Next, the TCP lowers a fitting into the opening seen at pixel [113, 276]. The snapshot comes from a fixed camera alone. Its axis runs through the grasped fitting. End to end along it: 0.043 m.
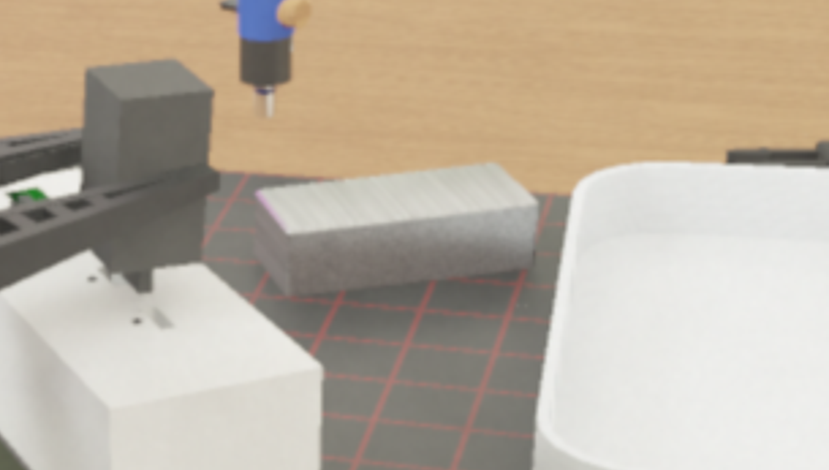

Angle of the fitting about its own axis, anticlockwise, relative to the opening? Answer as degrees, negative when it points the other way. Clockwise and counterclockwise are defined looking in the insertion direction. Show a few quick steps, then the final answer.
Across its tip, its midline runs from (129, 284) to (143, 283)
Matched to the opening, that would run from (129, 285) to (143, 283)
So it's rolled about 2° clockwise
Answer: -2

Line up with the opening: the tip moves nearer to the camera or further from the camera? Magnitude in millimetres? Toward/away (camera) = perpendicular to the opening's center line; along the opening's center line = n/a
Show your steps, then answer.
Tip at (136, 284), opening at (113, 276)
Gap along the axis ≈ 1.9 mm
Pushed straight in, it lands at (136, 292)
Its miss has a component of 17.4 px nearer to the camera
Scale that way ≈ 2.01 px/mm
Offset = 17.4 / 2.01 = 8.7 mm
Answer: Further, 8.7 mm

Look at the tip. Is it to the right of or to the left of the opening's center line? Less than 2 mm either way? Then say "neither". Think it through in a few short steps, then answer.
Tip at (136, 284), opening at (113, 276)
Gap along the axis ≈ 1.9 mm
Pushed straight in, it lands at (136, 292)
Its miss has a component of 23.1 px to the right
Scale that way ≈ 5.04 px/mm
Offset = 23.1 / 5.04 = 4.6 mm
Answer: Right

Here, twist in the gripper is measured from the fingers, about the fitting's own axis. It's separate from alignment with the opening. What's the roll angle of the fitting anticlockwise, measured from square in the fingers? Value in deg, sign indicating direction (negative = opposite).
-12

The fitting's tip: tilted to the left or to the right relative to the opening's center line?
Left

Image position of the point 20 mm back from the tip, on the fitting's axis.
(142, 190)

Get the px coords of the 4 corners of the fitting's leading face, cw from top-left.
(120, 275), (134, 273), (152, 292), (138, 294)

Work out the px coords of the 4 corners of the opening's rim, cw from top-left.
(95, 268), (110, 265), (131, 283), (115, 286)

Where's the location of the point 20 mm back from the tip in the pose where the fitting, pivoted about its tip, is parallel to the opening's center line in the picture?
(135, 190)

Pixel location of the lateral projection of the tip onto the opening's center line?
(113, 267)

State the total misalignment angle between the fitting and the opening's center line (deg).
4 degrees
